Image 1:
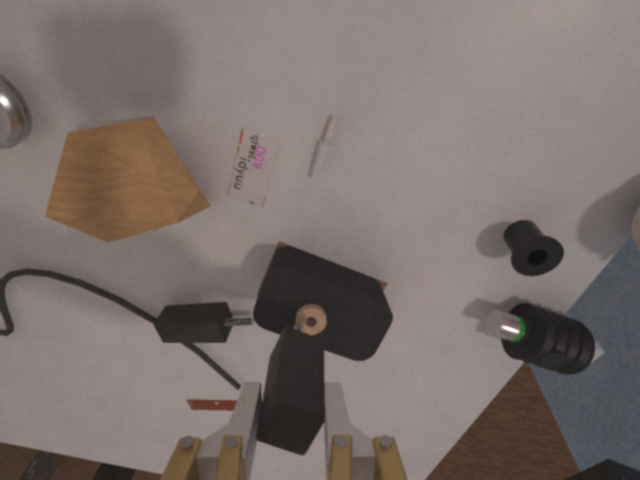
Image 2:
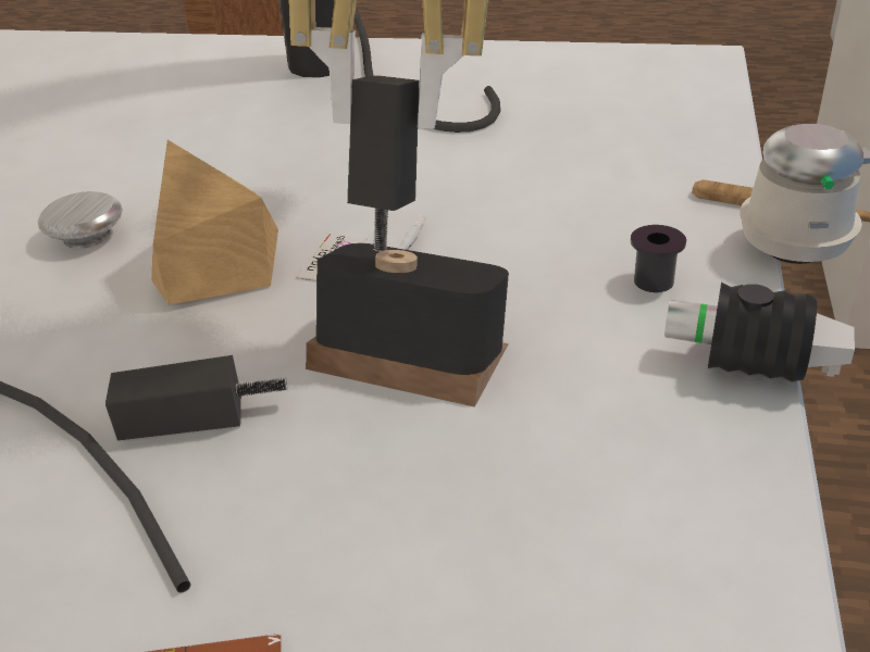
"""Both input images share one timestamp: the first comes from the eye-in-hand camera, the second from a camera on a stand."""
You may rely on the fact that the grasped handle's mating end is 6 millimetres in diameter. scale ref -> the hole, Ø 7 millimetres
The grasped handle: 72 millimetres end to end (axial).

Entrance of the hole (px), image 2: (396, 255)
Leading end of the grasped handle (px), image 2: (380, 249)
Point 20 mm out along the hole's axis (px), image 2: (398, 211)

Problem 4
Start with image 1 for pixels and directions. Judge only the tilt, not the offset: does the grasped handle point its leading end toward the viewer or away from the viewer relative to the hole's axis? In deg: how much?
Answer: 0 degrees
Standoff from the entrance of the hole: 3 mm
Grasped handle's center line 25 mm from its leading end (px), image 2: (382, 193)

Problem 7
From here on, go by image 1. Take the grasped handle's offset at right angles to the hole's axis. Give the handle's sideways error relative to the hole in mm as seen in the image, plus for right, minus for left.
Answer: -7 mm

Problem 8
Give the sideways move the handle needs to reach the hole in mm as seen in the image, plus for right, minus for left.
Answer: +7 mm
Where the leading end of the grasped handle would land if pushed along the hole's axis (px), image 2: (379, 256)
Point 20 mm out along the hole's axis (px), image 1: (310, 342)

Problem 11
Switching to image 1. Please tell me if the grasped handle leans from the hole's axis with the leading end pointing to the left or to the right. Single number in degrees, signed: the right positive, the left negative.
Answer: 0
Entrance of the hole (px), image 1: (311, 321)
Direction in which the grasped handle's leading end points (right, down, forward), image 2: [-0.06, 0.93, 0.37]
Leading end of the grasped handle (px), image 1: (298, 327)
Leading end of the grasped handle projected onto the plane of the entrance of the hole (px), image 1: (298, 324)
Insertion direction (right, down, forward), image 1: [-0.01, -0.31, 0.95]
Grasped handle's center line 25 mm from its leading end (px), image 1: (296, 354)

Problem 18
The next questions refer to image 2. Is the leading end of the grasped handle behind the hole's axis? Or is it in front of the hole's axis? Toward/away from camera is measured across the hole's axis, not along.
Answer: In front

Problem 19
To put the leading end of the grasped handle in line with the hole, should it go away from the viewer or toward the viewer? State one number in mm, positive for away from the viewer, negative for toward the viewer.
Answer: +2
